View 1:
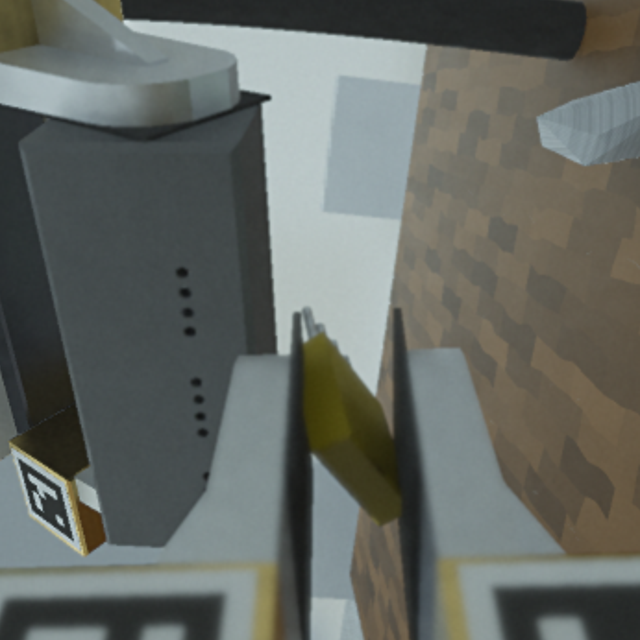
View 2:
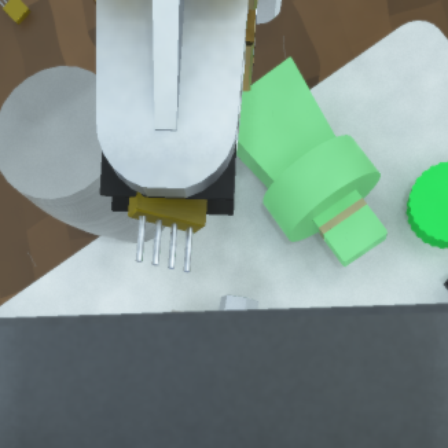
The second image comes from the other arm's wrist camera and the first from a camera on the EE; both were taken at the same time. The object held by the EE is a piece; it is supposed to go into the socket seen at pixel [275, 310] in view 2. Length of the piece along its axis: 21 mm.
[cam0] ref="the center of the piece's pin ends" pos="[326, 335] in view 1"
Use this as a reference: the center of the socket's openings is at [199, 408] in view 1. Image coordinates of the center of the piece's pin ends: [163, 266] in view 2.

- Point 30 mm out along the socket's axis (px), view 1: [126, 606]
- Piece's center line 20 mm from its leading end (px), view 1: [363, 474]
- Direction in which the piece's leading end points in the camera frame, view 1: [-0.14, -0.56, 0.81]
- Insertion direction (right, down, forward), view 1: [0.10, -0.51, 0.86]
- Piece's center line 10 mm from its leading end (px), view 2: [168, 203]
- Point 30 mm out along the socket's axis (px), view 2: [267, 56]
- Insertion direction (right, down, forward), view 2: [0.03, 1.00, 0.02]
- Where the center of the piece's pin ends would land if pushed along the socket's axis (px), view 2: [165, 314]
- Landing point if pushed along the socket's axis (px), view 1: [331, 301]
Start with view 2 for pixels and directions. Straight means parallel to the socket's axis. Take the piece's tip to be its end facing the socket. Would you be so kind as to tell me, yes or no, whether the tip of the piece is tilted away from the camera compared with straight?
No
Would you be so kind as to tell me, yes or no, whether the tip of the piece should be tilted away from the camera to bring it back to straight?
Yes
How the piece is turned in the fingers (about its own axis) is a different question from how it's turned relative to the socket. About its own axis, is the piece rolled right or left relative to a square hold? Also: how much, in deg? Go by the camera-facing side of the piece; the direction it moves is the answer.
Right, 28 degrees
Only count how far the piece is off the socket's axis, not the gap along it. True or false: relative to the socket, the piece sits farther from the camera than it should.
True
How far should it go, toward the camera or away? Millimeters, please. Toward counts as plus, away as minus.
+17.1 mm
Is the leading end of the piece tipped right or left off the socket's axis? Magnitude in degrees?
Left, 5 degrees
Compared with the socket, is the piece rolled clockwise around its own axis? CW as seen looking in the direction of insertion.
No
